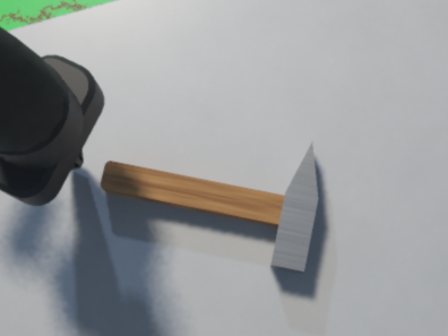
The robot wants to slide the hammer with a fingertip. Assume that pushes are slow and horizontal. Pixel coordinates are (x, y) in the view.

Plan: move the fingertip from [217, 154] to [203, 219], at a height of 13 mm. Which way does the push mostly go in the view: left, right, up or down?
down

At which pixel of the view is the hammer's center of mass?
[288, 216]

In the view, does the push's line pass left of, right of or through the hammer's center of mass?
Left of it

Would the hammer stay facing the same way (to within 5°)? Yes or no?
No
